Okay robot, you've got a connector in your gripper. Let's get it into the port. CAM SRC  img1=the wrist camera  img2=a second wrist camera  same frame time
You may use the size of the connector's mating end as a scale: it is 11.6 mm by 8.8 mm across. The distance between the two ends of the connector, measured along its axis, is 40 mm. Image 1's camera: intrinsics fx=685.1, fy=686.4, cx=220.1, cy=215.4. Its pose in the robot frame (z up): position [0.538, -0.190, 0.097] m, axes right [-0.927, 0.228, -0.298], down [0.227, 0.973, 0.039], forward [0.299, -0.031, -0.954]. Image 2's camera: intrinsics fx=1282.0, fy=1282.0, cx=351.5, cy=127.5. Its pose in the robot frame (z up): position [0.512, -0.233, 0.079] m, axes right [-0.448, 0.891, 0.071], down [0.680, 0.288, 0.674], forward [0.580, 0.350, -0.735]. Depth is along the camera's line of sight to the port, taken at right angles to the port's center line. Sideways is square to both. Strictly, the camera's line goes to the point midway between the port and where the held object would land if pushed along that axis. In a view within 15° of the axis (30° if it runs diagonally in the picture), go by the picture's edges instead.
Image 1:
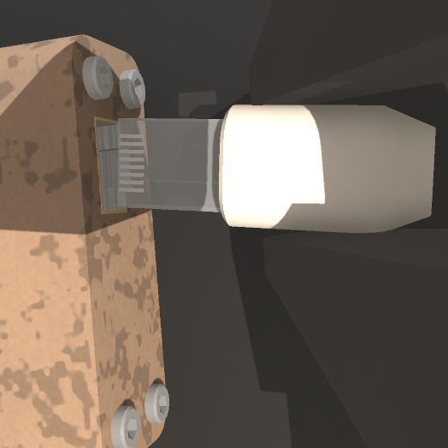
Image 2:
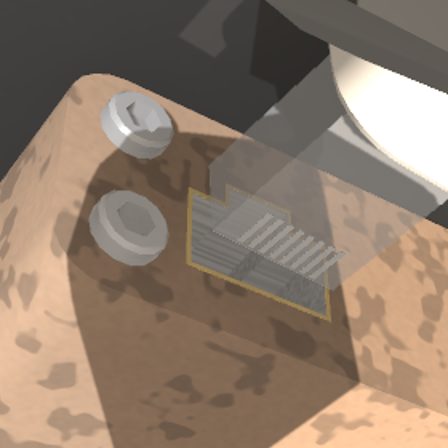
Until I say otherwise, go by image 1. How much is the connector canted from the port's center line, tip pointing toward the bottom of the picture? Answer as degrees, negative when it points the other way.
-6.8
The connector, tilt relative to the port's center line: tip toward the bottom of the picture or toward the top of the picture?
Up
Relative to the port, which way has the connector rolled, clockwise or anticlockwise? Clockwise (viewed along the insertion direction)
Anticlockwise
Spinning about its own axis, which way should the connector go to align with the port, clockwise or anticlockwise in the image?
It should go clockwise.
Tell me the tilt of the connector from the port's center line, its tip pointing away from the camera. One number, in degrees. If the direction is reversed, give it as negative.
-0.5
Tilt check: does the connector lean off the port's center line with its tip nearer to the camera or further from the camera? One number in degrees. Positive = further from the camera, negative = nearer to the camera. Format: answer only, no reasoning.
-0.5
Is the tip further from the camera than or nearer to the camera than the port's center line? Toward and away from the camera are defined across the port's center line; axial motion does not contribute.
Further
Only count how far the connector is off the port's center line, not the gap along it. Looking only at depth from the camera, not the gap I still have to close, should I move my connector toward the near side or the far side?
Toward the near side.
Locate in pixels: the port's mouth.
(111, 166)
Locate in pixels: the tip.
(126, 162)
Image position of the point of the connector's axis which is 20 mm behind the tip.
(270, 166)
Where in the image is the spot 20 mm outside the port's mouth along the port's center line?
(253, 152)
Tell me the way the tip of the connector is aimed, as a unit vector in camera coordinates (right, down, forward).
[-0.96, -0.05, 0.28]
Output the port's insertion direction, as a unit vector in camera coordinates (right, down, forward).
[-0.95, 0.07, 0.30]
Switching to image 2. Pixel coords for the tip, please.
(268, 230)
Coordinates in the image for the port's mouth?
(259, 254)
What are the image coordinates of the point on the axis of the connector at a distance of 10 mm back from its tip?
(358, 153)
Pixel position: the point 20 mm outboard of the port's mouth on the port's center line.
(421, 85)
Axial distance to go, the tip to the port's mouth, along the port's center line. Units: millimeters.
2 mm
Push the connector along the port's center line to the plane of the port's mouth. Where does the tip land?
(255, 244)
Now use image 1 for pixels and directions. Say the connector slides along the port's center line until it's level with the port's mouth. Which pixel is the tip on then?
(113, 163)
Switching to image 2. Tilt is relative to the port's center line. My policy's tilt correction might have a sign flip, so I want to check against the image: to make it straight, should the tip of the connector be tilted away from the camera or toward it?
The tip should be tilted away from the camera.
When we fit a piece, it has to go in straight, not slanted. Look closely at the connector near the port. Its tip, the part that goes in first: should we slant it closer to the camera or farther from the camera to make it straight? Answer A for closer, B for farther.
B
